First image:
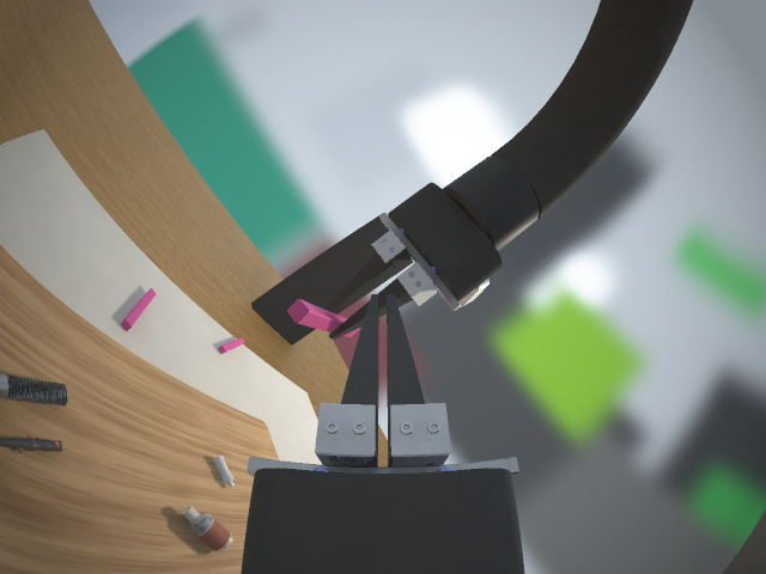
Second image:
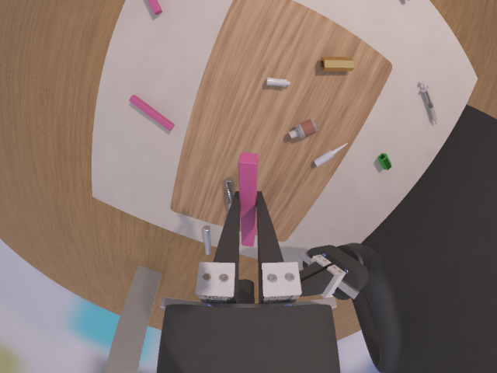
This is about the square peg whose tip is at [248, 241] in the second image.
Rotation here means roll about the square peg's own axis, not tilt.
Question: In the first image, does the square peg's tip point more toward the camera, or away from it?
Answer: toward
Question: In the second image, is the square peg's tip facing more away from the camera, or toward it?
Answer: away
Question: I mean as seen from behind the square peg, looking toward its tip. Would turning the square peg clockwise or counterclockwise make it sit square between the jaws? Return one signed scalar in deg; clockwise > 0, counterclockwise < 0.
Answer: -9
